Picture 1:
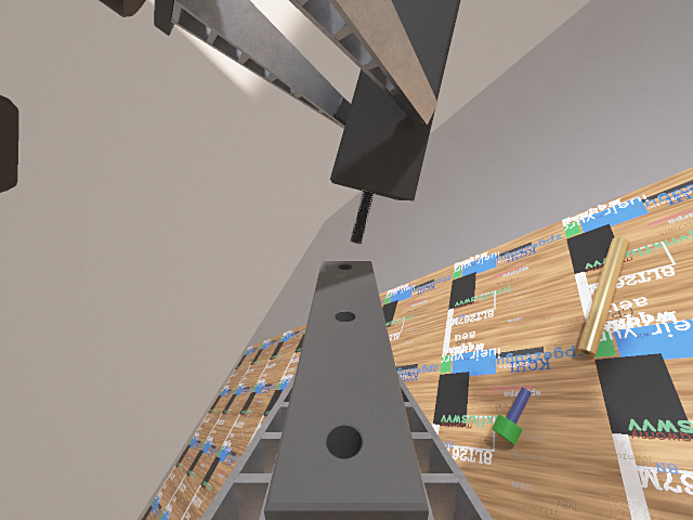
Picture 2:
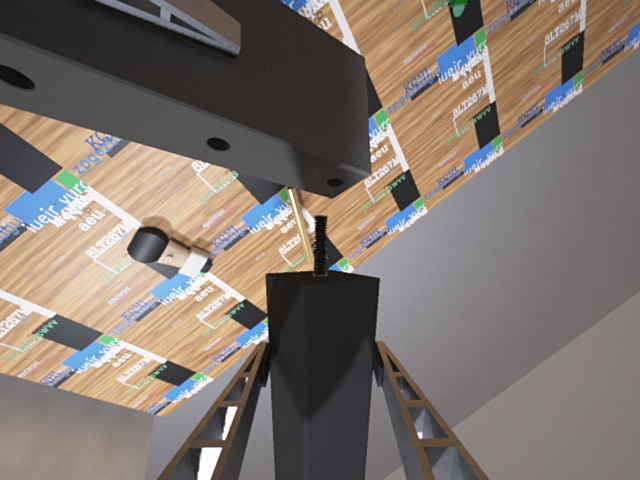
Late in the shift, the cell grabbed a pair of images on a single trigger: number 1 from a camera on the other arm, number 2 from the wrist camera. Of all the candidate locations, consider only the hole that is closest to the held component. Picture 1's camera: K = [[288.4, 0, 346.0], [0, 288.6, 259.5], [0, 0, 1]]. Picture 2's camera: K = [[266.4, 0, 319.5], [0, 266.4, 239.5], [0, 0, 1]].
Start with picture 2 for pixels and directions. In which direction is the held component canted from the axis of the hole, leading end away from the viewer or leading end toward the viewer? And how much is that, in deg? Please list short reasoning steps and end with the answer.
If it were straight, the held component would be seen about 68° from end-on
It's seen about 85° from end-on
Its rear end leans 85 - 68 = 17° away from the viewer, so its leading end points toward the viewer
Answer: toward, 17°

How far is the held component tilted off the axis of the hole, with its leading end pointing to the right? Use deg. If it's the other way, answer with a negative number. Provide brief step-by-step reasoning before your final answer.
Leading end at [320, 215]
50 mm back along its center line: [319, 344]
If it were straight, that would be at [320, 354]
The difference has a component of 2.3 px to the left
At about 2.75 px/mm, that's 2.3 / 2.75 = 0.8 mm
Its rear end leans asin(0.8 / 50) = 1° that way, so its leading end points to the right
Answer: 1
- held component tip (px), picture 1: [355, 242]
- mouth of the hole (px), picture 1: [345, 266]
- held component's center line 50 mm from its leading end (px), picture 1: [385, 127]
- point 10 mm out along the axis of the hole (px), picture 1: [345, 246]
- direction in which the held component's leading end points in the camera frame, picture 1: [-0.24, 0.95, 0.20]
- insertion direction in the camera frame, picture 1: [0.00, 0.94, 0.35]
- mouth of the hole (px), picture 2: [334, 183]
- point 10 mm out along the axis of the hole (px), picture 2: [335, 206]
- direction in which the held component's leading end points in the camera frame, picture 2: [0.01, -1.00, 0.00]
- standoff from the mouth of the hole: 13.2 mm
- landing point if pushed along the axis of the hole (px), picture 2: [320, 185]
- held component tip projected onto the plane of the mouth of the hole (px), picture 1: [355, 269]
